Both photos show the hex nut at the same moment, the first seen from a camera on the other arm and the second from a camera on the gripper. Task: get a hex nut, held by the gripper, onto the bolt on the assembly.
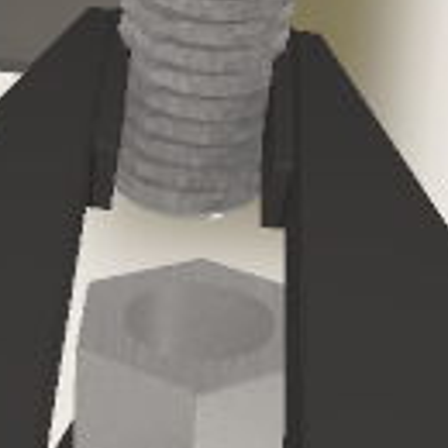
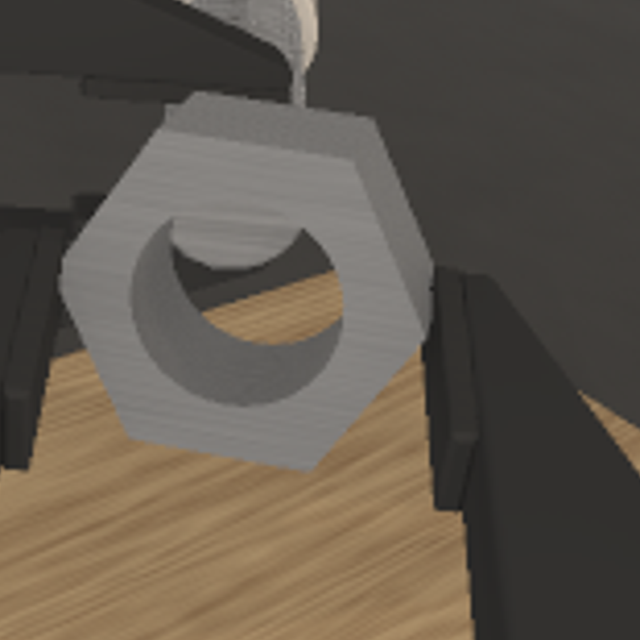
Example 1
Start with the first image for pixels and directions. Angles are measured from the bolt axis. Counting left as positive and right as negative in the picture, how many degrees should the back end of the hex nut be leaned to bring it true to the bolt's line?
4.3°

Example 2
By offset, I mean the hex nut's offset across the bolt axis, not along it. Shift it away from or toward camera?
Toward

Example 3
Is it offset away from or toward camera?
Away

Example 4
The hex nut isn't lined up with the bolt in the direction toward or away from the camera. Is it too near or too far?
Too far

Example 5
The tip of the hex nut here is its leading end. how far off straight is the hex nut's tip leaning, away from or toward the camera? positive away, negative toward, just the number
+10.3°

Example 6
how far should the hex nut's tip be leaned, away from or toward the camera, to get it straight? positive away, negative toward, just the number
-10.3°

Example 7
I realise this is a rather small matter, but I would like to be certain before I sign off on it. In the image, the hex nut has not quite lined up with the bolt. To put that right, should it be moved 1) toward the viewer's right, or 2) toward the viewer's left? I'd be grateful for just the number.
2
